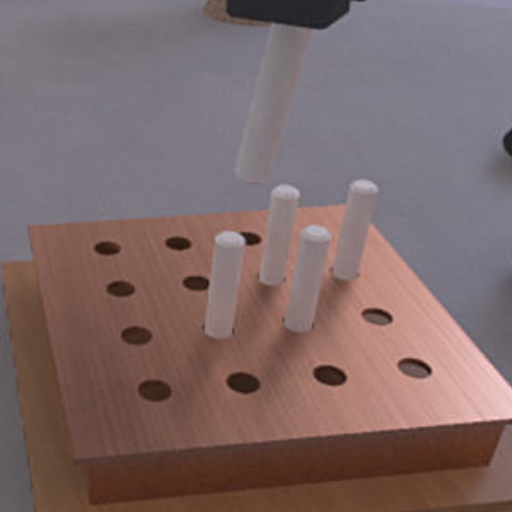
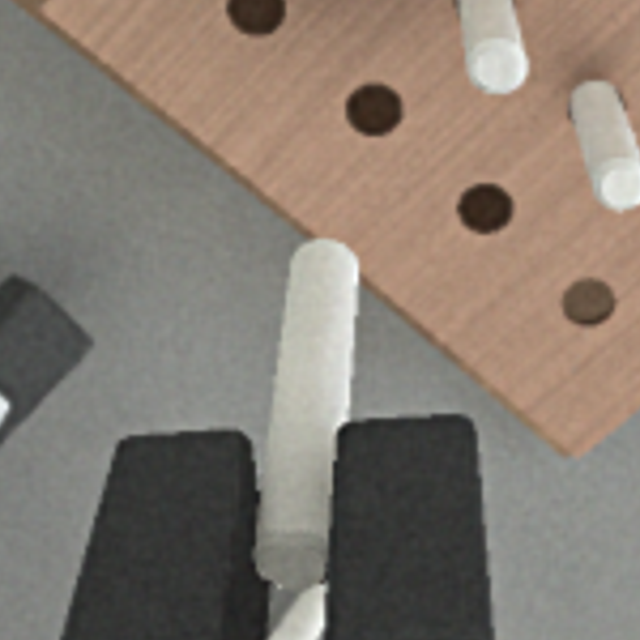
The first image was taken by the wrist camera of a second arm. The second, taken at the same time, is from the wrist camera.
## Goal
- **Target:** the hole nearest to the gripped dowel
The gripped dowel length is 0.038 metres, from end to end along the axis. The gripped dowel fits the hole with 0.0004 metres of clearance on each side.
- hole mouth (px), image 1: (243, 382)
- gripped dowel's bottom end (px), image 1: (251, 177)
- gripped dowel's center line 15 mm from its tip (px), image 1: (273, 94)
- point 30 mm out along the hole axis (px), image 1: (263, 252)
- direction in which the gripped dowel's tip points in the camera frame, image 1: [-0.08, 0.76, 0.65]
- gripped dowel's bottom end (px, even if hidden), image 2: (324, 262)
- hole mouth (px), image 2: (374, 110)
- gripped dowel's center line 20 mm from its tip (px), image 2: (310, 406)
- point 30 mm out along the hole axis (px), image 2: (370, 218)
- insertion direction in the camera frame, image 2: [0.06, -0.60, 0.80]
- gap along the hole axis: 45 mm
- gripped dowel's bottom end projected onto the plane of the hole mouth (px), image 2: (341, 87)
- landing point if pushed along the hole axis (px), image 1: (221, 386)

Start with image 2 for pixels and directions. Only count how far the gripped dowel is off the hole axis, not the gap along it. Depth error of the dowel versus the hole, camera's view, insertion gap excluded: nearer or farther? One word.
nearer

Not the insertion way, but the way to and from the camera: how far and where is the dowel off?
2 mm too close to the camera

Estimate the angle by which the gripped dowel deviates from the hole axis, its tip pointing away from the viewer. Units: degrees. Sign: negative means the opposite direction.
-7

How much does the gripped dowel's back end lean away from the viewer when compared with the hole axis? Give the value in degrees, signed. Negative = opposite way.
+7
